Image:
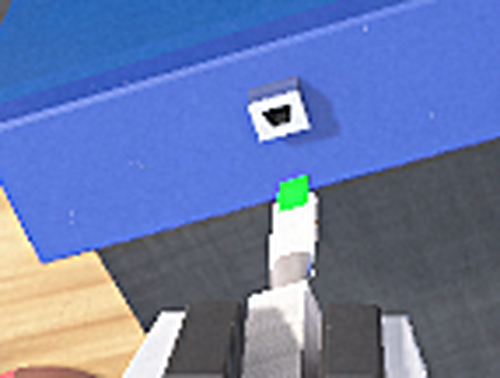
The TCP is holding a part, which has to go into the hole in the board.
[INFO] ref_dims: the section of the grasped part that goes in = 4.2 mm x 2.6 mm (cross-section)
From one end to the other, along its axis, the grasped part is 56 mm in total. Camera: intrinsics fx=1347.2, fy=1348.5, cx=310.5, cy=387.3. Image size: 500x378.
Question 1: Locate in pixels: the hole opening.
[278, 116]
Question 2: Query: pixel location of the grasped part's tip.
[297, 187]
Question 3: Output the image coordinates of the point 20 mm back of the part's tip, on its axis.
[291, 265]
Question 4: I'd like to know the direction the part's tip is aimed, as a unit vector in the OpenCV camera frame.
[0.03, -0.60, 0.80]
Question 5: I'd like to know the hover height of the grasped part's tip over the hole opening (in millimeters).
26
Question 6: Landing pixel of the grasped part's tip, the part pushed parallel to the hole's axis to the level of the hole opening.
[297, 102]
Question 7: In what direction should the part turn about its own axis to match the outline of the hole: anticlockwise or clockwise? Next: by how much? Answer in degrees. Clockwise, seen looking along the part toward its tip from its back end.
Hard to tell from this view: probably between 7.0 degrees clockwise and 25.0 degrees anticlockwise. I'd look again from closer, or from another side.
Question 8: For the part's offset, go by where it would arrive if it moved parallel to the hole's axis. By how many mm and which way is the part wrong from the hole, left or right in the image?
3 mm right
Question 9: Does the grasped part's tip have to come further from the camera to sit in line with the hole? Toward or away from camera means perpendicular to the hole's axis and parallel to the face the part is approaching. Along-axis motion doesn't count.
Yes
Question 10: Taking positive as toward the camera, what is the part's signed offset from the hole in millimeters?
+2 mm
